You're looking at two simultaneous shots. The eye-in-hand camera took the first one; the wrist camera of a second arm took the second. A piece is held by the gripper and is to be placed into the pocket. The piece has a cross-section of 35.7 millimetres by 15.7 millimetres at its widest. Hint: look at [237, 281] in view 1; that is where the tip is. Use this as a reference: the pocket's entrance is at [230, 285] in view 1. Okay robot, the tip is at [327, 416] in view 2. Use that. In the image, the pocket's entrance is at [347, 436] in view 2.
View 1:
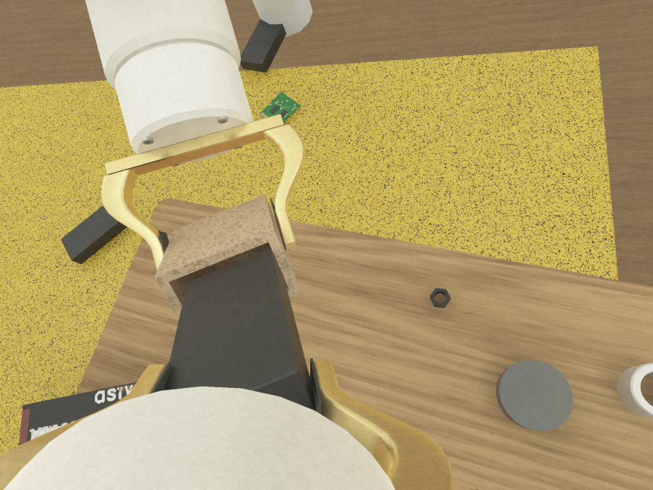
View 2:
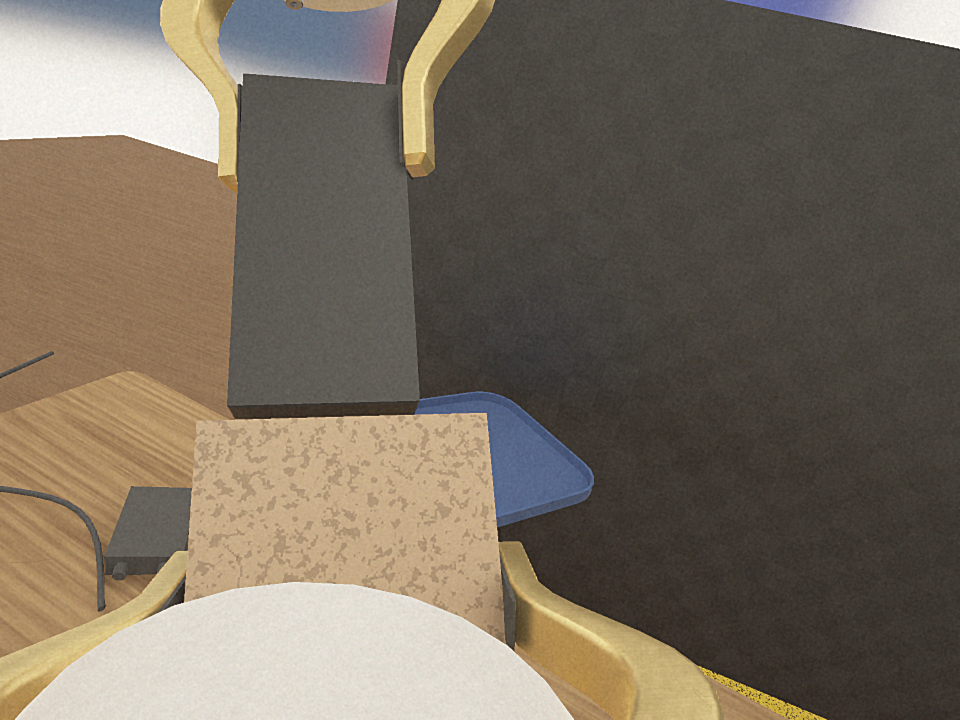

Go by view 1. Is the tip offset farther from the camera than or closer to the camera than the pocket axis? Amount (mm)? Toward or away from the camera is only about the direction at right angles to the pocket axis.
closer, 4 mm
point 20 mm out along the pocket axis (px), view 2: [346, 345]
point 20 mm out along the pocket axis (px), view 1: [230, 308]
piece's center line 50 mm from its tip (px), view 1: [238, 352]
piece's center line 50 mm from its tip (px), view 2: [325, 204]
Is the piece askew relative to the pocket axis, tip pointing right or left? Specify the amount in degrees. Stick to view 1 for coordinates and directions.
0°
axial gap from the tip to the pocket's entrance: 4 mm
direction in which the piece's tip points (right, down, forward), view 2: [0.08, 0.94, -0.34]
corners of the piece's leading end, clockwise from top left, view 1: [189, 282], [270, 249], [283, 279], [205, 311]
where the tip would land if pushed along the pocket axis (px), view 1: [237, 277]
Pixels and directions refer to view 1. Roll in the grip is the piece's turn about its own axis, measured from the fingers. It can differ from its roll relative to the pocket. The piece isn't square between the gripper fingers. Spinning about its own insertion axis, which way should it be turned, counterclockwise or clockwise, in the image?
clockwise
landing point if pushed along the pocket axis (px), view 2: [327, 434]
